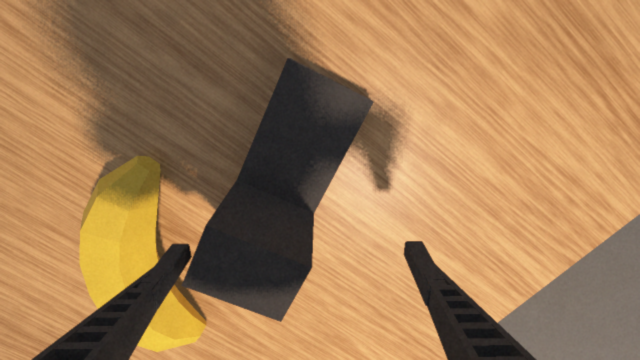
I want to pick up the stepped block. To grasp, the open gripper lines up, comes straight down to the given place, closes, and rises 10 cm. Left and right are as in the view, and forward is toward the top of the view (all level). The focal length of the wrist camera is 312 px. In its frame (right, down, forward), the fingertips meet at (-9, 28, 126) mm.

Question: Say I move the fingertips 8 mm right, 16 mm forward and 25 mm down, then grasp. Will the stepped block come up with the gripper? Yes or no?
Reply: No

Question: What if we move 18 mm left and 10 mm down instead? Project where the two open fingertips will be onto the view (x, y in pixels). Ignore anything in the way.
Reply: (158, 236) and (355, 234)
